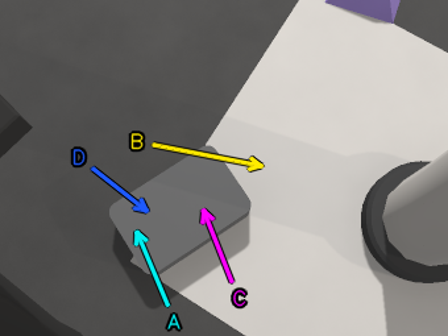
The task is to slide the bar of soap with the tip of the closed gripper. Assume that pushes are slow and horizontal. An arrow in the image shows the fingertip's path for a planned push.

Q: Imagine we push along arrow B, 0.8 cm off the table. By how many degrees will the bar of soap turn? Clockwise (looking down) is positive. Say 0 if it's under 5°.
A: 24
